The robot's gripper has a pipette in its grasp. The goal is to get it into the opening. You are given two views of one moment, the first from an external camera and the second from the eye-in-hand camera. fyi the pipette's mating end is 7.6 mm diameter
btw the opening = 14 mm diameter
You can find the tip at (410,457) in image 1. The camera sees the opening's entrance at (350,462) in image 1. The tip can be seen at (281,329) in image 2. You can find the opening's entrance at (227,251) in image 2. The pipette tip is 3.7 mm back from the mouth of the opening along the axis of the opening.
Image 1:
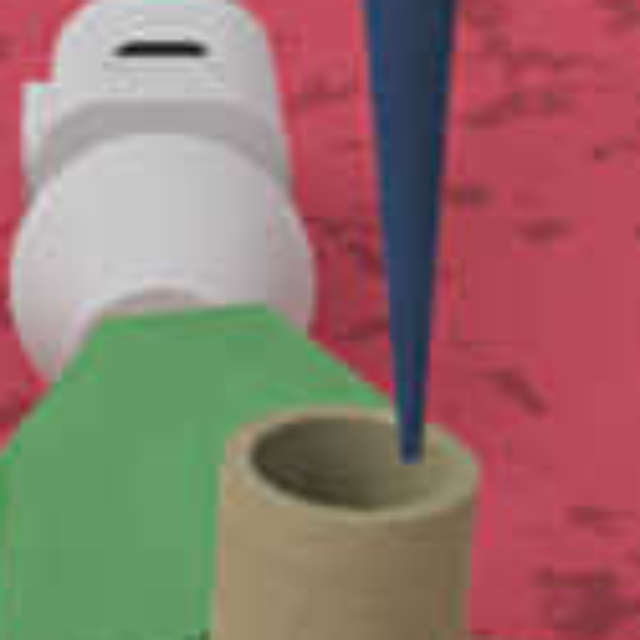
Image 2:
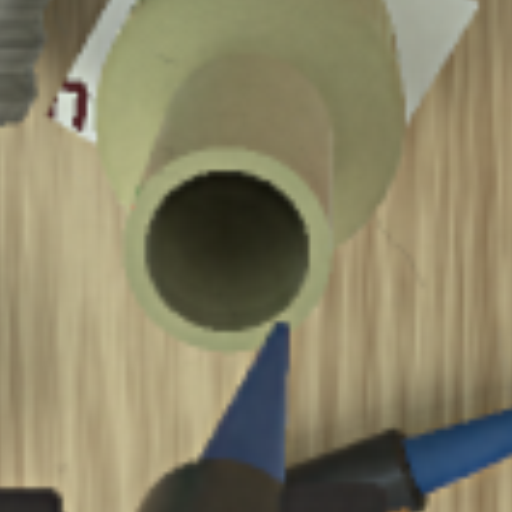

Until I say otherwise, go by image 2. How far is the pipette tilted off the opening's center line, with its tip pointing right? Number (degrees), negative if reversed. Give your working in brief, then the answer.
Tip at (281,329)
30 mm back along its center line: (242,466)
If it were straight, that would be at (271,460)
The difference has a component of 27.9 px left
At about 14.28 px/mm, that's 27.9 / 14.28 = 2.0 mm
Its tail end leans asin(2.0 / 30) = 4° that way, so its tip points right
=> 4
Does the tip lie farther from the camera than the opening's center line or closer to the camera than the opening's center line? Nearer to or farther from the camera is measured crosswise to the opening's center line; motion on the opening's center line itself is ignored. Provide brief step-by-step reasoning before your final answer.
Image 2: tip at (281,329), opening at (227,251)
Image 1: tip at (410,457), opening at (350,462)
Let g be the gap along the axis, d the offset away from image 2's camera, and s the offset to the right in image 2
s ≈ 5.3 mm
In image 2 it looks 5.5 mm out along the axis: 0.27 g + 0.96 d - 0.05 s = 5.5
In image 1 it looks 0.6 mm out along the axis: 0.89 g - 0.43 d - 0.1 s = 0.6
Solving: g = 3.7 mm, d = 5.0 mm
=> Farther
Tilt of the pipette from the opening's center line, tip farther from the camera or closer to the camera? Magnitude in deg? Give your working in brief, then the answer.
If it were straight, the pipette would be seen about 18° from end-on
It's seen about 19° from end-on
Its tail end leans 19 - 18 = 1° farther from the camera, so its tip points closer to the camera
=> 1° closer
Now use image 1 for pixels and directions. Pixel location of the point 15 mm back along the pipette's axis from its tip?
(410,252)
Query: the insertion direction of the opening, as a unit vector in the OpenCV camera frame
[-0.04, 0.95, 0.31]
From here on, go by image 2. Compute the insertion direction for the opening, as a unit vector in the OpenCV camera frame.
[0.01, -0.34, 0.94]
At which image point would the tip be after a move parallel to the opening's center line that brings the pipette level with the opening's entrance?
(282,316)
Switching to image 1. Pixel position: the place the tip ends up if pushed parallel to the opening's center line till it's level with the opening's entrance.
(407,508)
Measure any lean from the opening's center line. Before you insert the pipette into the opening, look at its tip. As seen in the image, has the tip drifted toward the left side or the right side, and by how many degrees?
The right side, 4 degrees
